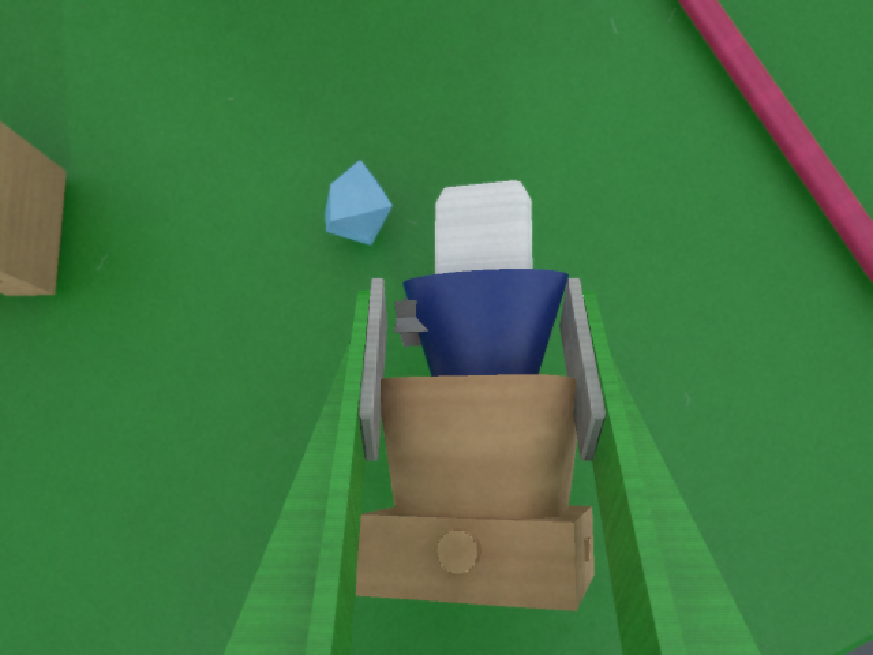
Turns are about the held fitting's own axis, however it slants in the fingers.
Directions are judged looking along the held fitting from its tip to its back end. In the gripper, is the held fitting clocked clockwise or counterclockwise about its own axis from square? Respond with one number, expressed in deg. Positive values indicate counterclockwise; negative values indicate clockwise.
-17

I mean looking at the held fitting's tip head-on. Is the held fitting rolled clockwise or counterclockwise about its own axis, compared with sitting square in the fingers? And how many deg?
17 deg clockwise

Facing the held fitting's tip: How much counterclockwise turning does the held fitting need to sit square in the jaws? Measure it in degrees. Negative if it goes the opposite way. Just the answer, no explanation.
17
